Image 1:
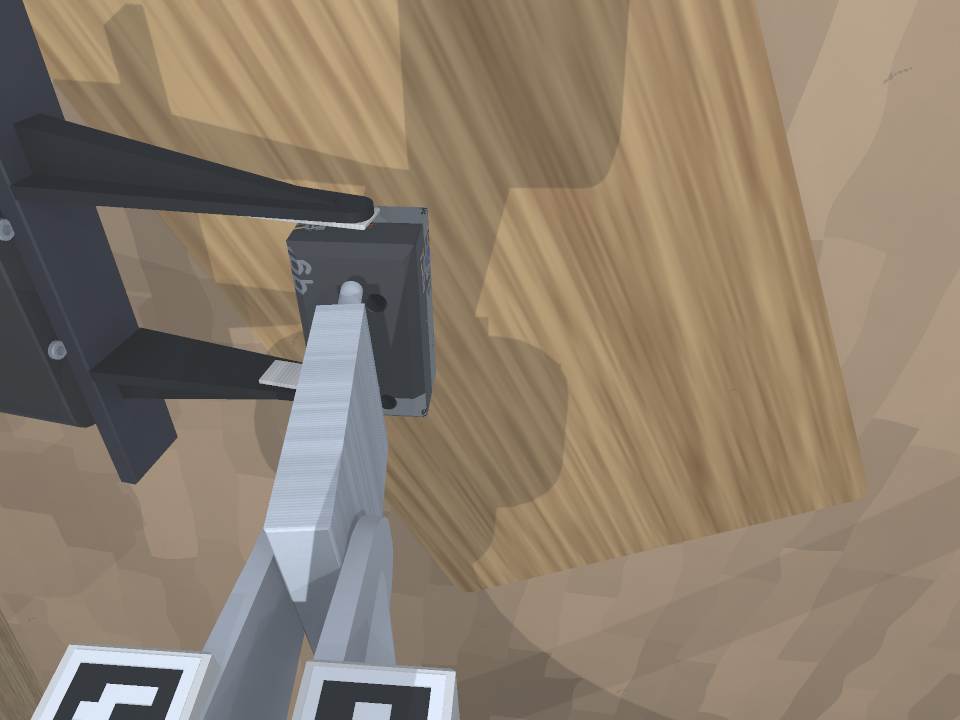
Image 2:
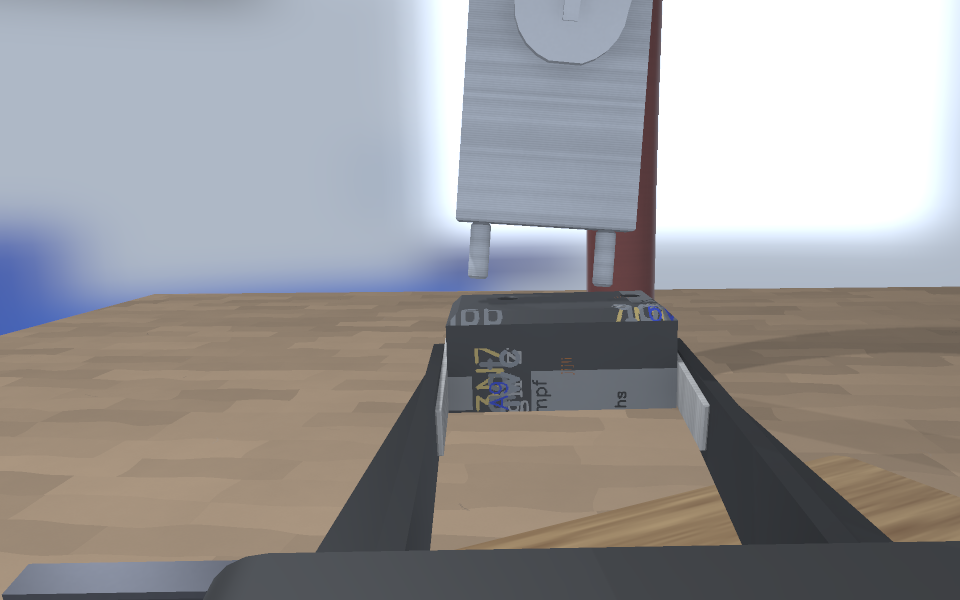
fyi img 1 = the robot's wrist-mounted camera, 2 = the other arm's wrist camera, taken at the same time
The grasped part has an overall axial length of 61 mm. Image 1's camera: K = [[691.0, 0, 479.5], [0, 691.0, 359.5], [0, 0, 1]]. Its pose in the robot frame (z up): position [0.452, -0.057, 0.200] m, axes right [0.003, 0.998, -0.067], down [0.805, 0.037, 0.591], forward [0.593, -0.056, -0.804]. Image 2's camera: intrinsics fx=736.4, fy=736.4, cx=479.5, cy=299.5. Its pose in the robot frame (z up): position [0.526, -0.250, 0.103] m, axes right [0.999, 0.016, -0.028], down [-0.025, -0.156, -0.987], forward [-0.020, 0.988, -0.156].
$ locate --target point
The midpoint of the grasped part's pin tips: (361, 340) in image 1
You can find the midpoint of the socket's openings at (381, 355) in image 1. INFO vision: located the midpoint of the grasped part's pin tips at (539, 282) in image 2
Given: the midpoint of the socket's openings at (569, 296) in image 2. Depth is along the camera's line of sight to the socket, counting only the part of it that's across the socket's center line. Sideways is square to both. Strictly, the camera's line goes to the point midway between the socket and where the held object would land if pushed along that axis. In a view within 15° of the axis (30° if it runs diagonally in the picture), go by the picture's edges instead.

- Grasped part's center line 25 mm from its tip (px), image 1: (349, 426)
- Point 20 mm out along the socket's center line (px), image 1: (363, 414)
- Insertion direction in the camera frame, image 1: [0.07, -0.59, 0.80]
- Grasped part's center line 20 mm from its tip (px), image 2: (546, 190)
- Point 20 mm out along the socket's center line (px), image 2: (568, 206)
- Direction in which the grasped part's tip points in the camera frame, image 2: [-0.06, 1.00, 0.06]
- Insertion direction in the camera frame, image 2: [0.03, 0.99, 0.16]
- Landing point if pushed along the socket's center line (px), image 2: (540, 299)
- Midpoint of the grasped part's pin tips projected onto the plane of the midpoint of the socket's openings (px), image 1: (365, 330)
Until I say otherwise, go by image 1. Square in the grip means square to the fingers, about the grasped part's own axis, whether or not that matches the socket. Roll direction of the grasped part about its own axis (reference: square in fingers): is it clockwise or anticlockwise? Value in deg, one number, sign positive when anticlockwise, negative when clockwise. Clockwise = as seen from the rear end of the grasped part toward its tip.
1
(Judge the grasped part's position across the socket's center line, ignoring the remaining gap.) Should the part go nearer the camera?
No
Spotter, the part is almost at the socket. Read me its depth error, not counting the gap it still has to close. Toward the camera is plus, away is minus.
+5.1 mm
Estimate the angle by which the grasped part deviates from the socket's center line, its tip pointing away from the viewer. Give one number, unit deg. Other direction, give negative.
-3
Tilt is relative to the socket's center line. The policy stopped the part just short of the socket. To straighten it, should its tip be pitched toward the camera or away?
Its tip should be pitched away from the camera.
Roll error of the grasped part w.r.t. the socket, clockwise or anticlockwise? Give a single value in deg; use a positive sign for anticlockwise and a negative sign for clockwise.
1
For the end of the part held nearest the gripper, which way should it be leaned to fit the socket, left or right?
left
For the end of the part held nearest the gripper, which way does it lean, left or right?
right
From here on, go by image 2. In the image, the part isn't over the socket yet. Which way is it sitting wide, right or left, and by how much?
Left, 6.3 mm
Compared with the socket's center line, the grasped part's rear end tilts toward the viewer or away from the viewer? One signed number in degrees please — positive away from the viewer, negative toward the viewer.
6
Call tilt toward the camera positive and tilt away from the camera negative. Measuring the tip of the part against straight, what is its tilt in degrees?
+6°
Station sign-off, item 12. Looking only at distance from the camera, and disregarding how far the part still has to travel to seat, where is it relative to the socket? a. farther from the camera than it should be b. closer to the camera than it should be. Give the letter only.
b
